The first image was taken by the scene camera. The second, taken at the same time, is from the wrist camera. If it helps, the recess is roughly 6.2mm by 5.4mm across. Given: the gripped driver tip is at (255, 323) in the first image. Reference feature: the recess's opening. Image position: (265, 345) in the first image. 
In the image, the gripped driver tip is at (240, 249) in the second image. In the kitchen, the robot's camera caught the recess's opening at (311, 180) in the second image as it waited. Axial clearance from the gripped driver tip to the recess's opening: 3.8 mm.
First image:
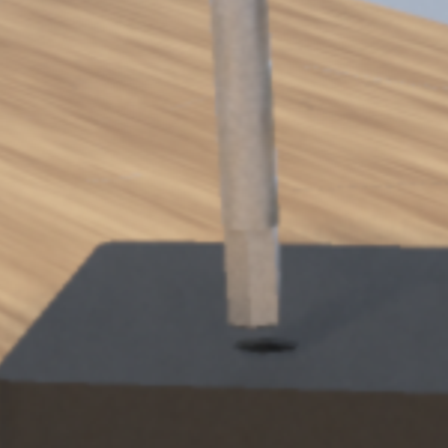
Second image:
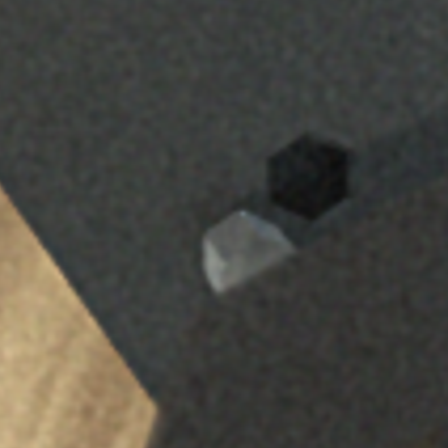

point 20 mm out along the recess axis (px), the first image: (264, 150)
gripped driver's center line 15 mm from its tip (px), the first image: (248, 174)
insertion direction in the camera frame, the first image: [0.02, 0.98, 0.18]
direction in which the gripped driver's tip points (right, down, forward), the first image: [0.06, 0.98, 0.17]
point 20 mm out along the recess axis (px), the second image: (379, 252)
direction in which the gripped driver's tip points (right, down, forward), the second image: [-0.26, -0.09, 0.96]
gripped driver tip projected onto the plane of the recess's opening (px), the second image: (230, 235)
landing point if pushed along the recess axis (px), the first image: (256, 361)

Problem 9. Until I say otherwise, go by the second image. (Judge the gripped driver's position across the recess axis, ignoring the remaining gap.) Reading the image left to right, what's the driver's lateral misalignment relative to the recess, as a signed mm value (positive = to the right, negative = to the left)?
-5.8 mm

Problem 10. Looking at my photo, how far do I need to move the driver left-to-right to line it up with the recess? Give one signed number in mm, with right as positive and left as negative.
+5.8 mm

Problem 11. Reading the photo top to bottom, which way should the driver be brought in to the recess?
Toward the top

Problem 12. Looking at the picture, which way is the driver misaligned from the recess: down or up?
Down

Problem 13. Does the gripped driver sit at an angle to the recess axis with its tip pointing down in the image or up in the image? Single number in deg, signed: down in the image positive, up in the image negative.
2

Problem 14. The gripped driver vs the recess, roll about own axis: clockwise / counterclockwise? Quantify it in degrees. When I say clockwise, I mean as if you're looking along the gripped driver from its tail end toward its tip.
0°

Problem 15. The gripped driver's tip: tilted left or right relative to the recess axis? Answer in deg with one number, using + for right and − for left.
1

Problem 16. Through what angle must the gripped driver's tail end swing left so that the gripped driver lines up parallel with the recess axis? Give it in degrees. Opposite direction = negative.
-1
